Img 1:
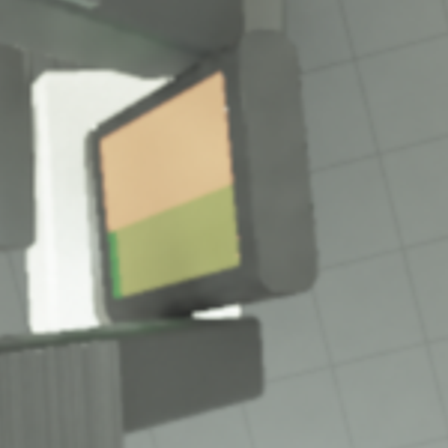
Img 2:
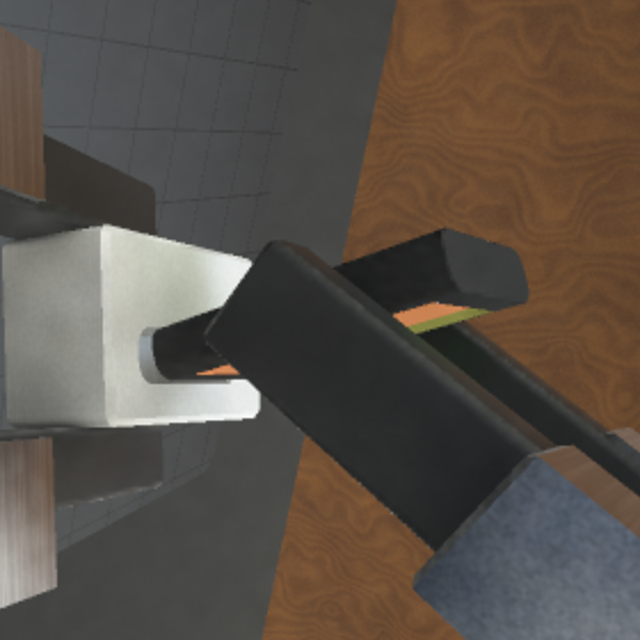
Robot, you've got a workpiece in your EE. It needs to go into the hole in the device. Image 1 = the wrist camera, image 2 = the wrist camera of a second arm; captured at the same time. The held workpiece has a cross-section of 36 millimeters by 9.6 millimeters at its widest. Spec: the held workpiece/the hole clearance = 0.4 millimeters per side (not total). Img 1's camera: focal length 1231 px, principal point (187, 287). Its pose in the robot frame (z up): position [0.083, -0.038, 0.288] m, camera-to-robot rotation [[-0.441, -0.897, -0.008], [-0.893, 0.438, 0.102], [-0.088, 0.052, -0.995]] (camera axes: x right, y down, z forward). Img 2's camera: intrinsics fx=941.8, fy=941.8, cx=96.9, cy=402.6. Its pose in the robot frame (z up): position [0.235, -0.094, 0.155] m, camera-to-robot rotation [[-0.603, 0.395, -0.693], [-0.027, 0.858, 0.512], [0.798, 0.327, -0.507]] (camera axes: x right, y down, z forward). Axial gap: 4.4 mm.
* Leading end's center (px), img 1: (122, 223)
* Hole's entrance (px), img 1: (116, 226)
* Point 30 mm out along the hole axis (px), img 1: (159, 214)
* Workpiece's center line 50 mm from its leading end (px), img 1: (270, 164)
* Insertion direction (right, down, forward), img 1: [-0.27, 0.01, 0.96]
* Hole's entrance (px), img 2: (190, 357)
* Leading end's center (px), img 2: (210, 355)
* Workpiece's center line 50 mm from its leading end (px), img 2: (474, 272)
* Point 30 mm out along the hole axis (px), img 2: (342, 347)
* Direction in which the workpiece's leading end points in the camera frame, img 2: [-0.74, 0.22, 0.64]
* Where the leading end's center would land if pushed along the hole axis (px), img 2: (190, 357)
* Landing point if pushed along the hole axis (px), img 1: (116, 225)
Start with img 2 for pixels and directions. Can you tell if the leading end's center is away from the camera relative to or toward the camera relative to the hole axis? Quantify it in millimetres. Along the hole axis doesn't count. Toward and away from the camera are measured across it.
Toward, 0.3 mm
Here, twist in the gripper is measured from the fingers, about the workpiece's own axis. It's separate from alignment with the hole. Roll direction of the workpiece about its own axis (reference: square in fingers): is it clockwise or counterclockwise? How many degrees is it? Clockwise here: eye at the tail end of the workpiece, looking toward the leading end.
Clockwise, 1°
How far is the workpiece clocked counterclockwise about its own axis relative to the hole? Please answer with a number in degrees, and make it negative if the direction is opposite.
0
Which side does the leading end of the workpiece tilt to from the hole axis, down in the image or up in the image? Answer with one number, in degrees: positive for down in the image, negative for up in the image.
12
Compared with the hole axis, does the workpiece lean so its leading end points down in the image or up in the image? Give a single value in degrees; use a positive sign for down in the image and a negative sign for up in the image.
12
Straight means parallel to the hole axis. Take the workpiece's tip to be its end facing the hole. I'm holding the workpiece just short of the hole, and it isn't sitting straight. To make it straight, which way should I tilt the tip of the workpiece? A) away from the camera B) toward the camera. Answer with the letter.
B
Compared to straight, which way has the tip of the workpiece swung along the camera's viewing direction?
Away from the camera
